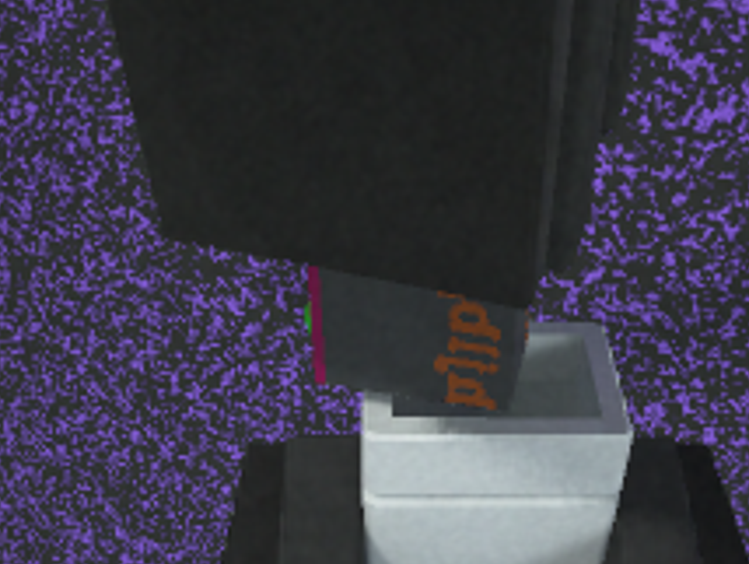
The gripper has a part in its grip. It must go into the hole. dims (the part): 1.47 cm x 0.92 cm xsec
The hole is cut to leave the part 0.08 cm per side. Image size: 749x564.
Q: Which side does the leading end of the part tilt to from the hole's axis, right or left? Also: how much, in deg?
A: Right, 0.9°
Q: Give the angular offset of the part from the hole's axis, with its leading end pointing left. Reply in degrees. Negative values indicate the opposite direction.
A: -0.9
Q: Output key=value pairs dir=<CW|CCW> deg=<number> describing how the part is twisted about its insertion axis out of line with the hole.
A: dir=CW deg=14.7
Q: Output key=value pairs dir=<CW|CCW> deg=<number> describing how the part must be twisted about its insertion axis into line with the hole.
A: dir=CCW deg=14.7
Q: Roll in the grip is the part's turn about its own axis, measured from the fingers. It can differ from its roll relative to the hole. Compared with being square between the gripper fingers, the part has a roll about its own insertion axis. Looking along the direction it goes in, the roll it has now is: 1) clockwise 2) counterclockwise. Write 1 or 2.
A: 2
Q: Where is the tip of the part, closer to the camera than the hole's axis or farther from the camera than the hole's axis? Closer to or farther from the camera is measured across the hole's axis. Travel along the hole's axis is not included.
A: Closer
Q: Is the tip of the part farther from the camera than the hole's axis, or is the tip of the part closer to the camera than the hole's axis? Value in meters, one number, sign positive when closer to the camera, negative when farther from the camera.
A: +0.0017
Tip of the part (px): [424, 363]
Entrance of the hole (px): [492, 373]
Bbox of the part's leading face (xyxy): [315, 317, 527, 415]
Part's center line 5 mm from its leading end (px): [425, 309]
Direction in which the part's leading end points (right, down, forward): [0.01, 0.72, 0.69]
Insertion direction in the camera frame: [0.00, 0.71, 0.71]
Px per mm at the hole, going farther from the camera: 7.8
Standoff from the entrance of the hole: 0.0020 m
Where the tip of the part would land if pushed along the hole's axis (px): [423, 382]
